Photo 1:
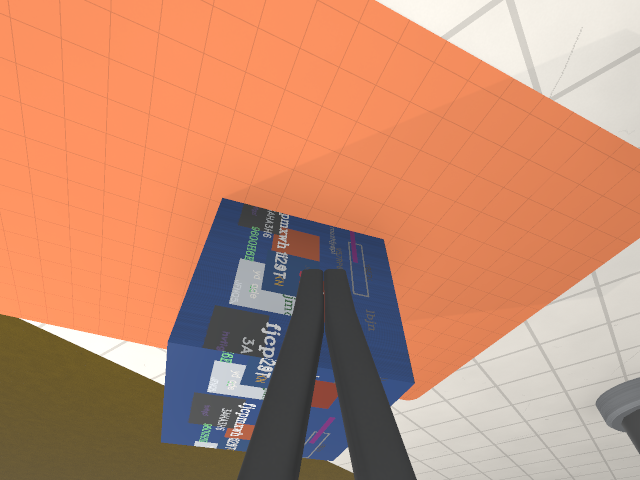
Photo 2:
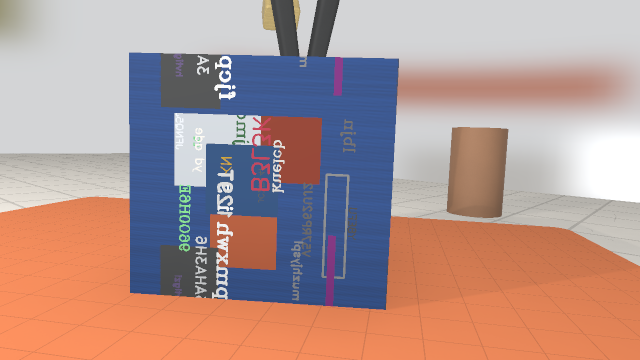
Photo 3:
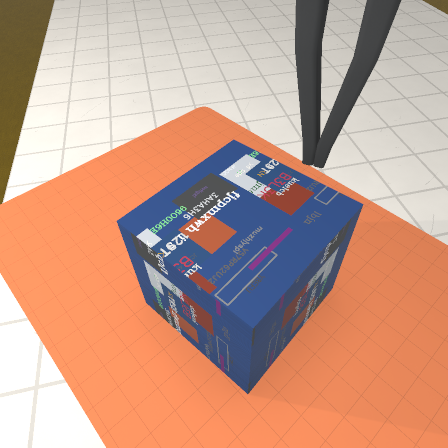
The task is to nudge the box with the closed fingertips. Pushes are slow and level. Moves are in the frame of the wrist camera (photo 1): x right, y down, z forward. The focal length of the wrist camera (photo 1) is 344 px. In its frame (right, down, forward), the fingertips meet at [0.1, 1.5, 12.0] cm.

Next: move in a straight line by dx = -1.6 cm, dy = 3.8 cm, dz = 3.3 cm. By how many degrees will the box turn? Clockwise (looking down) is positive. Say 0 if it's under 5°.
0

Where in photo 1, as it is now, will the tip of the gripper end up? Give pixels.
[287, 358]
